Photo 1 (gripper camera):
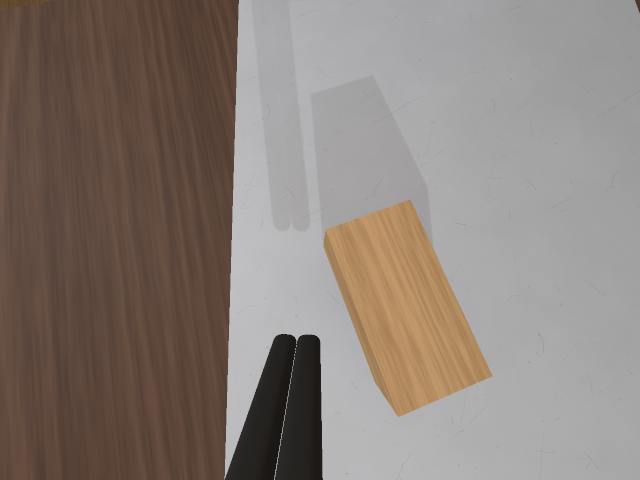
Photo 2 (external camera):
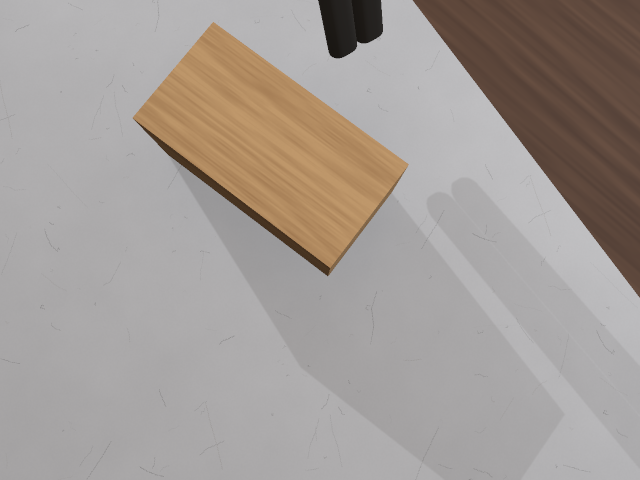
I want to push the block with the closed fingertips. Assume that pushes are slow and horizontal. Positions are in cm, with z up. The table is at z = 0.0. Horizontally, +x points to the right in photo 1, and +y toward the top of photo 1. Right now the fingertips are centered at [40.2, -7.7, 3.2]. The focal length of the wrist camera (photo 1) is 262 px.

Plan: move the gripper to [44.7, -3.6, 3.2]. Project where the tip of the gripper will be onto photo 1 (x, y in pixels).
[374, 266]

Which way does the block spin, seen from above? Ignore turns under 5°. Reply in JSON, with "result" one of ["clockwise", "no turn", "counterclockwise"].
{"result": "clockwise"}

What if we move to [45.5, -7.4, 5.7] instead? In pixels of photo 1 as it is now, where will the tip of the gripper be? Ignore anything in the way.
[408, 341]

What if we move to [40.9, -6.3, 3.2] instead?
[310, 312]

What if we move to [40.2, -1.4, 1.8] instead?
[300, 234]

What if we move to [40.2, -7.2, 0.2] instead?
[300, 324]

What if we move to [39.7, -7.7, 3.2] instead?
[287, 340]

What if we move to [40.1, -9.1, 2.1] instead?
[296, 362]

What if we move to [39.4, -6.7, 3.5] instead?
[282, 320]

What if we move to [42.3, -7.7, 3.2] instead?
[335, 340]
